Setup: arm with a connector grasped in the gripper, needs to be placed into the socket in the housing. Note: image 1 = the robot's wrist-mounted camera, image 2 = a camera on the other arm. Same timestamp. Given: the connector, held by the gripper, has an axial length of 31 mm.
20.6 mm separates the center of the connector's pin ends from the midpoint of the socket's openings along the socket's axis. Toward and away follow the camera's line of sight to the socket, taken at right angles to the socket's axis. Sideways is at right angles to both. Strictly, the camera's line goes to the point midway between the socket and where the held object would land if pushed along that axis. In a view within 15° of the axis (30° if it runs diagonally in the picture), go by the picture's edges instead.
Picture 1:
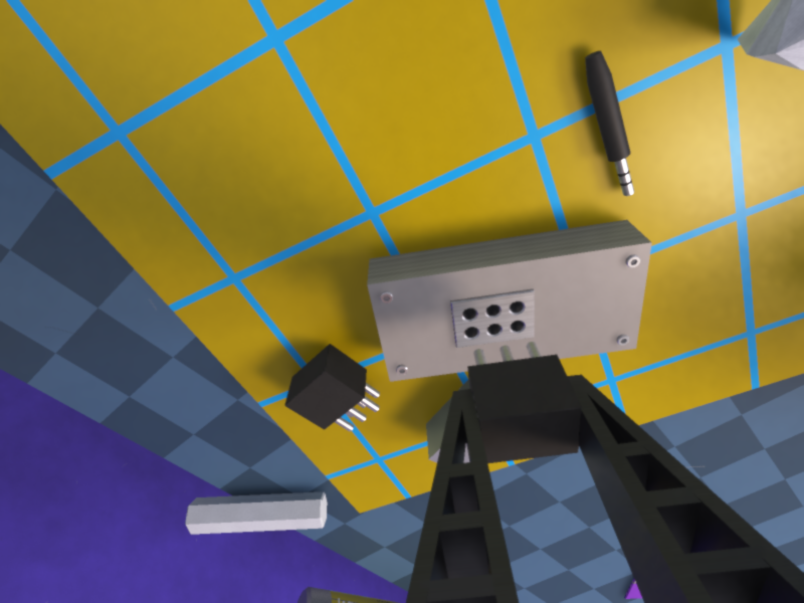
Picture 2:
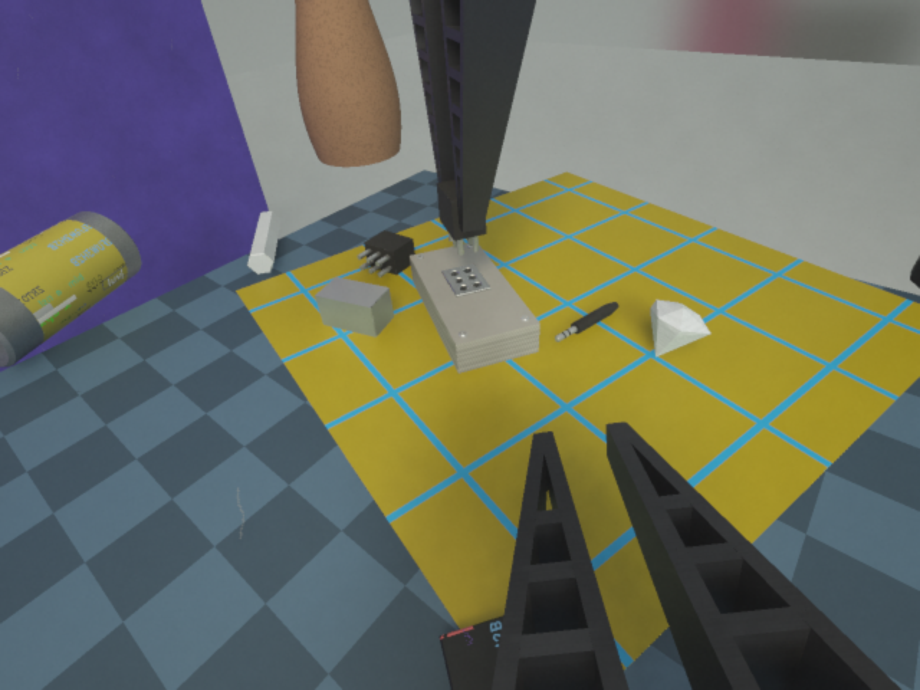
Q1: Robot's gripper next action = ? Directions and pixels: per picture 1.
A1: It's lined up and straight, so guide it straight in.
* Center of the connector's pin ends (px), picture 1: [505, 359]
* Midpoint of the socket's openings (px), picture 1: [493, 320]
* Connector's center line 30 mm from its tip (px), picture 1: [529, 435]
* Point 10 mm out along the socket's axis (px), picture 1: [499, 338]
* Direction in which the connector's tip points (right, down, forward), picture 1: [-0.02, -0.54, 0.84]
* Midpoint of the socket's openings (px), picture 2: [465, 278]
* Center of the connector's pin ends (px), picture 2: [463, 245]
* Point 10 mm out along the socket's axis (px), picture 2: [464, 262]
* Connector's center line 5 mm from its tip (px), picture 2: [462, 236]
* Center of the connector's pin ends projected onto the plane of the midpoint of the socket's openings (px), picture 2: [465, 278]
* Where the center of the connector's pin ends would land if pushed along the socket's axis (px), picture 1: [493, 320]

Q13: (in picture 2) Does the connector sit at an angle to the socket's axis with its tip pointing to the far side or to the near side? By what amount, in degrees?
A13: 0 deg
